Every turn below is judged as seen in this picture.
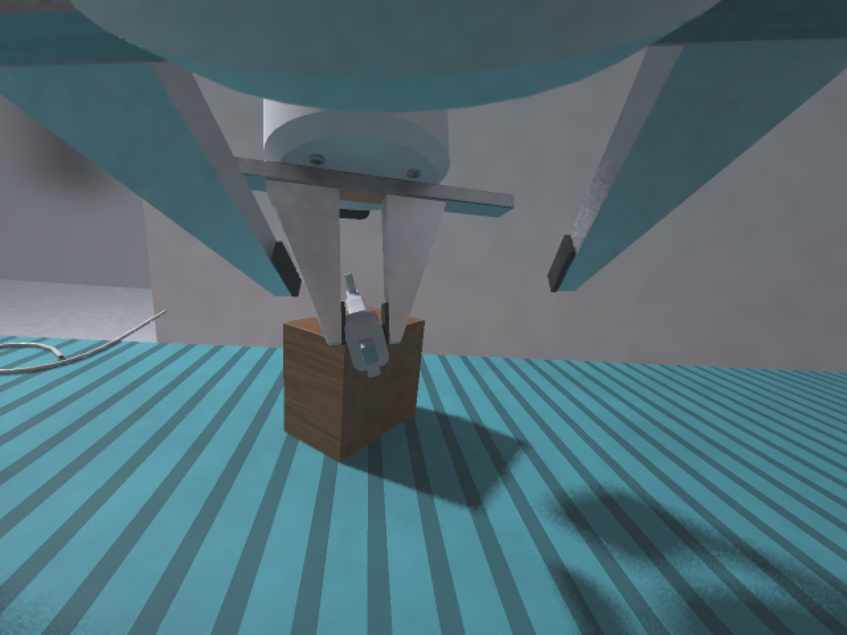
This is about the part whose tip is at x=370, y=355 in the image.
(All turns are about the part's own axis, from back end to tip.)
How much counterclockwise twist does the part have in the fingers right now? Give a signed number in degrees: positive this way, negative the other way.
17
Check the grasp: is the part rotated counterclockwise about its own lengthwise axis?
yes
